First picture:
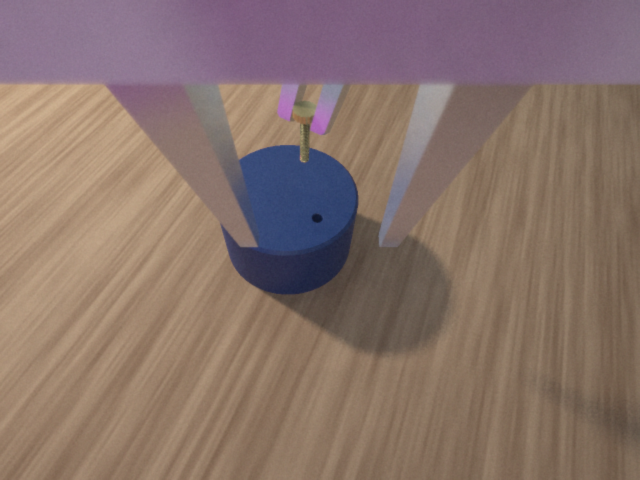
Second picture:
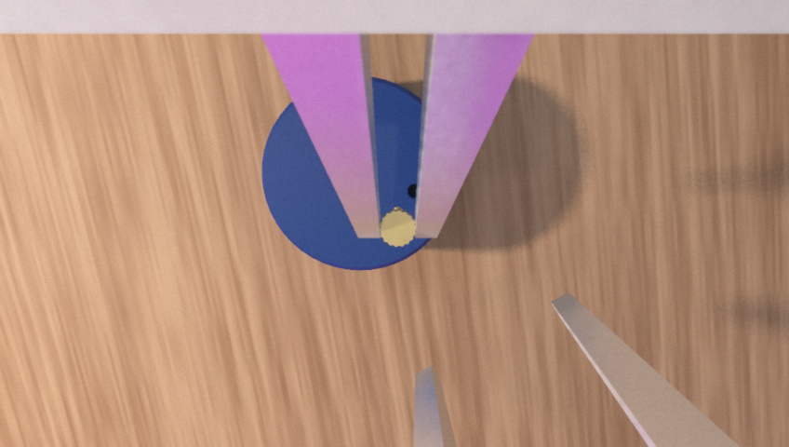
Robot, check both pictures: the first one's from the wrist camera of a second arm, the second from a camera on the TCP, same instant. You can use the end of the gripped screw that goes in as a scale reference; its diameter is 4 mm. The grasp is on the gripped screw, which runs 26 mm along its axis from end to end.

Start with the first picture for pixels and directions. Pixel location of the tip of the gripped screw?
[304, 159]
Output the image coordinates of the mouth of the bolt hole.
[317, 217]
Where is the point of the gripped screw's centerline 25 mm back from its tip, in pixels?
[305, 111]
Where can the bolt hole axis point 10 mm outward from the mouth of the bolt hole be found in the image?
[318, 205]
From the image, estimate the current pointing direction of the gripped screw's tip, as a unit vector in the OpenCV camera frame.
[-0.04, 0.56, 0.83]
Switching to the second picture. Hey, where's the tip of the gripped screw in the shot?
[397, 213]
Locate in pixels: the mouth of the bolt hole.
[415, 191]
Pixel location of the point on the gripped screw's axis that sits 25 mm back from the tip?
[397, 227]
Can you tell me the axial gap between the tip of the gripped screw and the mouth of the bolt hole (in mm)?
39.7 mm
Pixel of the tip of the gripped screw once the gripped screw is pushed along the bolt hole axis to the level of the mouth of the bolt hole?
[397, 197]
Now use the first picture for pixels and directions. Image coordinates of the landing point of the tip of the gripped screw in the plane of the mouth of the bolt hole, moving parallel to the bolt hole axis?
[303, 215]
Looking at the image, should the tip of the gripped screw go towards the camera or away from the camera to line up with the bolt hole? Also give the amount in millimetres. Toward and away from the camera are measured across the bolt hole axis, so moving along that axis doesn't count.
towards, 1.3 mm
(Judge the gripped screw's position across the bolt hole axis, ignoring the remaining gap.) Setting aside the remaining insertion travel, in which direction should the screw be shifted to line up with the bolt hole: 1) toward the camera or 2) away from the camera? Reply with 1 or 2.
1
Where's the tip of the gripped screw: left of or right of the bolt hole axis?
left
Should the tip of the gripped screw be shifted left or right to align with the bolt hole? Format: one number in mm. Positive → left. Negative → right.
-7.0
